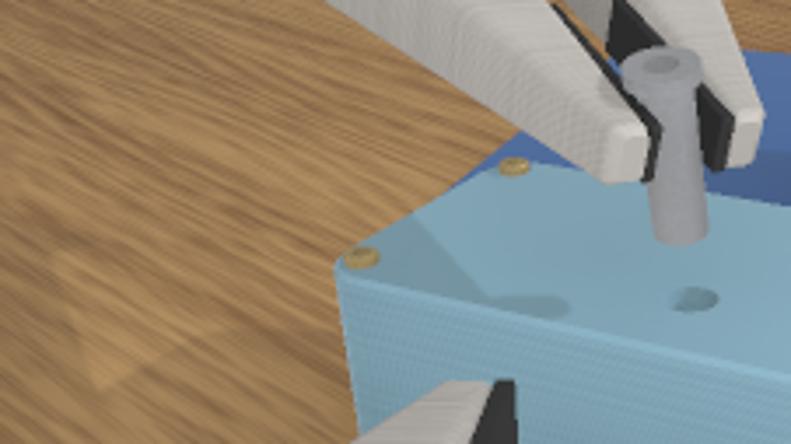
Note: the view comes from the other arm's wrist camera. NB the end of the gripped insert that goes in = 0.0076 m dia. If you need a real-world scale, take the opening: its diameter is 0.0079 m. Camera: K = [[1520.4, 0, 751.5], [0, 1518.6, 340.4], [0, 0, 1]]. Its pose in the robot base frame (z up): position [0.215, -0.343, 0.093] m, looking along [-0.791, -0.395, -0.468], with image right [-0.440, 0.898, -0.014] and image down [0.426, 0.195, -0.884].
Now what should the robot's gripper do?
Tilt the gripped insert's back end 3.9° to the right and 9.1° away from the viewer, pivoting on its lower end. Shift the gripped insert 0.9 mm to the right and 2.0 mm away from the viewer. Then slide it straight in.
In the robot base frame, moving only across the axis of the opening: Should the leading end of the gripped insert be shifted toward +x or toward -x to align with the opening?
-x
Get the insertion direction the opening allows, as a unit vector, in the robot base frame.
[0.00, 0.00, -1.00]
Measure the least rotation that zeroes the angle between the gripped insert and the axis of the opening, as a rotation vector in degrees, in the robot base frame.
[1, -10, 0]
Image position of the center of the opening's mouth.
(690,299)
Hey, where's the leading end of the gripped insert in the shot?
(681,230)
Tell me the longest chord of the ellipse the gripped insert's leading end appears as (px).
56
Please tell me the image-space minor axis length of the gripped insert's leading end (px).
30
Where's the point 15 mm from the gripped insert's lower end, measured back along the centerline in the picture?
(669,132)
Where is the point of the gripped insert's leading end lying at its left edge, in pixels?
(653,232)
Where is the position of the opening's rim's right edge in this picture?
(719,298)
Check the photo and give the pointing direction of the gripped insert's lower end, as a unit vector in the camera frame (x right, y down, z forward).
[0.07, 0.79, 0.60]
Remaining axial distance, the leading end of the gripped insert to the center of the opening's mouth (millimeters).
11.4 mm
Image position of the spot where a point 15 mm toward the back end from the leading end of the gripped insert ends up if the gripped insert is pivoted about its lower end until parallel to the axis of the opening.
(677,124)
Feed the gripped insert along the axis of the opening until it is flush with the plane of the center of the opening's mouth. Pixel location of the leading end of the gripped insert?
(684,305)
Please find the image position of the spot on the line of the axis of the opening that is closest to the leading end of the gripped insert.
(687,224)
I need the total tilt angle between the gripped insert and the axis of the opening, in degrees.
9.9
